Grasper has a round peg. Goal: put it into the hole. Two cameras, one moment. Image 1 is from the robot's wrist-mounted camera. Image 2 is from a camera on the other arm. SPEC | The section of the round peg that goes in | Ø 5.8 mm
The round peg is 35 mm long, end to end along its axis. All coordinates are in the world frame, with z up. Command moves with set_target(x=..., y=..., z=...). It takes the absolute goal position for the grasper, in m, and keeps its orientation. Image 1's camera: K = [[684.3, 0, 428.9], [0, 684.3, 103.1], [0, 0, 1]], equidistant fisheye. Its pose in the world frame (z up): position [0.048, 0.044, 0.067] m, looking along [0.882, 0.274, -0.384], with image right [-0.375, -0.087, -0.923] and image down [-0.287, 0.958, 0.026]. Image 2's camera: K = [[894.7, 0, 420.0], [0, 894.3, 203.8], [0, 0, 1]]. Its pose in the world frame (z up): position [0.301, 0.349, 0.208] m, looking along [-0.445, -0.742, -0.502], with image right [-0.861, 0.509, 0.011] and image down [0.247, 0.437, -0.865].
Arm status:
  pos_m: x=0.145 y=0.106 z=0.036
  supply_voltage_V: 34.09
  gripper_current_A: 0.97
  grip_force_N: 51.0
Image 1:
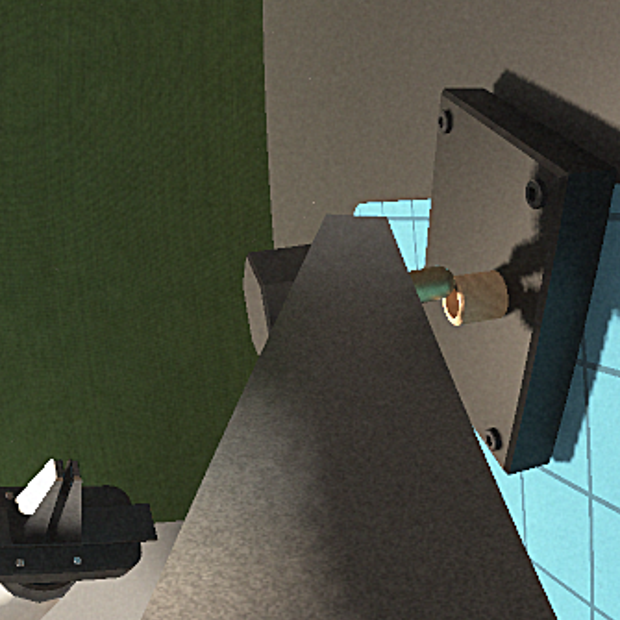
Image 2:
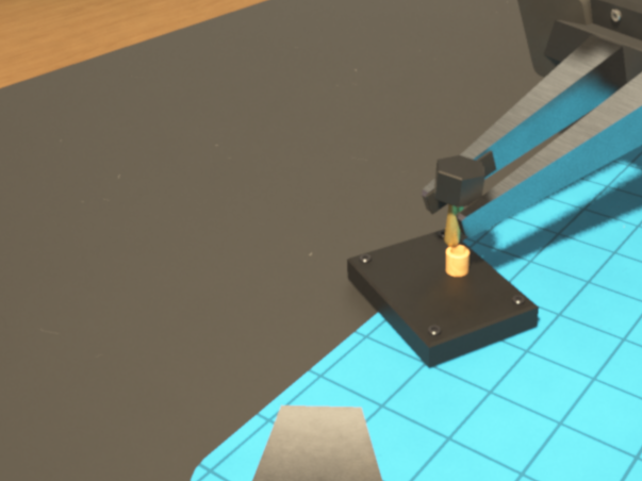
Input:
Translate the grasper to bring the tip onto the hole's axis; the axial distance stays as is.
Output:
set_target(x=0.145, y=0.110, z=0.036)
